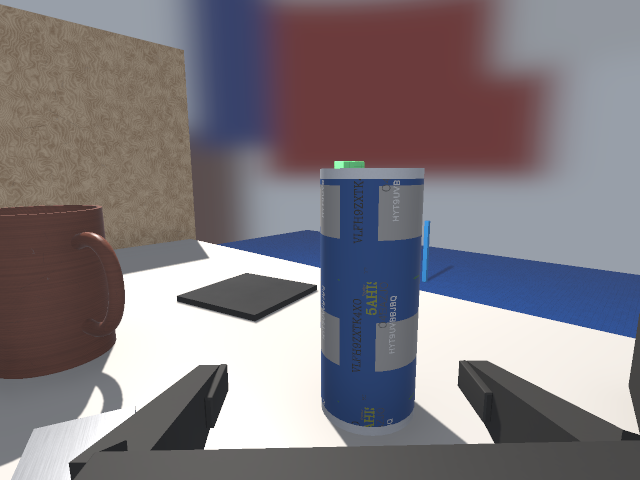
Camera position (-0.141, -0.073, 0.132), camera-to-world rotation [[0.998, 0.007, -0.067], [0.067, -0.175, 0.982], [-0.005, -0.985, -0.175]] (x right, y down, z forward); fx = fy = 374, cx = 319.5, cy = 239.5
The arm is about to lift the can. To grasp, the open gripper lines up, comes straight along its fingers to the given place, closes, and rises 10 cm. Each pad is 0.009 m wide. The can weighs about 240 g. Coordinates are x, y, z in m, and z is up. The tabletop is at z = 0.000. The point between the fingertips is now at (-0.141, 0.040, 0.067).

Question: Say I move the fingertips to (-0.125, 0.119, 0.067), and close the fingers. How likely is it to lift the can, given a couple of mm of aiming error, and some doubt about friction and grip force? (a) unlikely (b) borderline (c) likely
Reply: b
